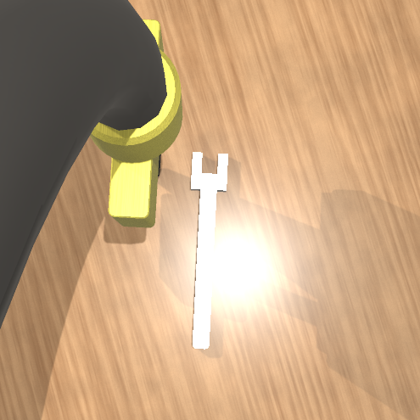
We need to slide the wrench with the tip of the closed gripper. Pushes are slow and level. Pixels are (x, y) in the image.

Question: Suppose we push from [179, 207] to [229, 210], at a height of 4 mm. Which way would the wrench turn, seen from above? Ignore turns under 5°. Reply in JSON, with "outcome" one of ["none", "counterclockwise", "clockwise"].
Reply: {"outcome": "clockwise"}

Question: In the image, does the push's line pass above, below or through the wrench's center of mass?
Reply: Above it

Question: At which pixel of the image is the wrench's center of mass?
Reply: [205, 240]

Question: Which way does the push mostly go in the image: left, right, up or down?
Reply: right
